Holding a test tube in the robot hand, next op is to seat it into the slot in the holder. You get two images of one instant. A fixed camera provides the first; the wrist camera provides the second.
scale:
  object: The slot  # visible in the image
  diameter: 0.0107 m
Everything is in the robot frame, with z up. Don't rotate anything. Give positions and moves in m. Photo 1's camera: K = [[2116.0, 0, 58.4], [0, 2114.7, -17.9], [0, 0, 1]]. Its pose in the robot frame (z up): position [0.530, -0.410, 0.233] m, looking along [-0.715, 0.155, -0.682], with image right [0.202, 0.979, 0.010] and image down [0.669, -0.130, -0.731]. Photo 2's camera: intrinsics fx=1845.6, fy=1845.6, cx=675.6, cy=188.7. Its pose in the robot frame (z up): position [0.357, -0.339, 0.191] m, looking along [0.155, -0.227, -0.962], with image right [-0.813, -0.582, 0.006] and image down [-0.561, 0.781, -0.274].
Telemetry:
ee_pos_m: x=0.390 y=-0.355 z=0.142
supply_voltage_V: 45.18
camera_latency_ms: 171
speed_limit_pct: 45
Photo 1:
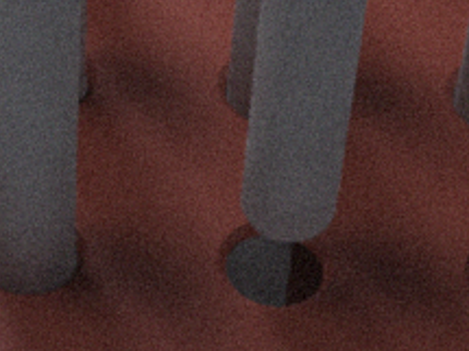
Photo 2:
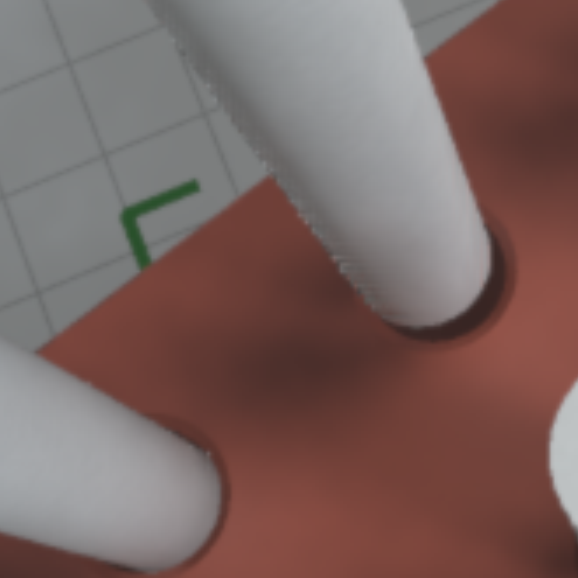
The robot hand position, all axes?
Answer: x=0.390 y=-0.355 z=0.142

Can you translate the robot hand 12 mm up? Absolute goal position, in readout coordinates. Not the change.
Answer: x=0.390 y=-0.355 z=0.154

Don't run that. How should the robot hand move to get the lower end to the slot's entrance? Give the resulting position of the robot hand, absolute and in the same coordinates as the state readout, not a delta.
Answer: x=0.391 y=-0.356 z=0.134
